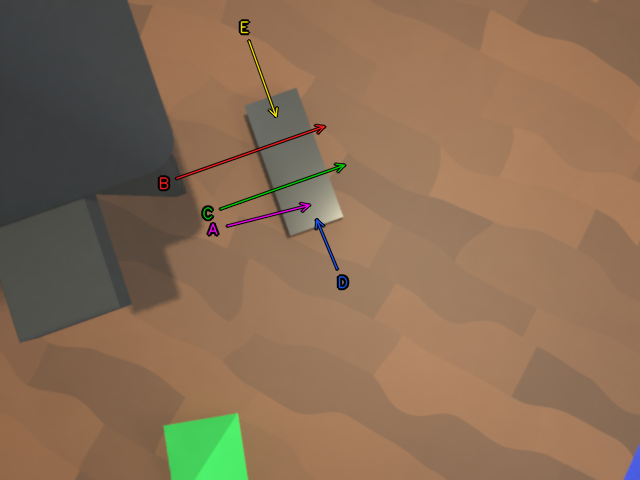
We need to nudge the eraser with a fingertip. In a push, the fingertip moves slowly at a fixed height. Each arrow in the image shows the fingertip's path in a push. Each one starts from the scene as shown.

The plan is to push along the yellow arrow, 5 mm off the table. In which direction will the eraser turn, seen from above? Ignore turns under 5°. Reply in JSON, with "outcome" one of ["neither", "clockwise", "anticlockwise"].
{"outcome": "neither"}

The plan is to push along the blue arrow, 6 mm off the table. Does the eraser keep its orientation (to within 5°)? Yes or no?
Yes
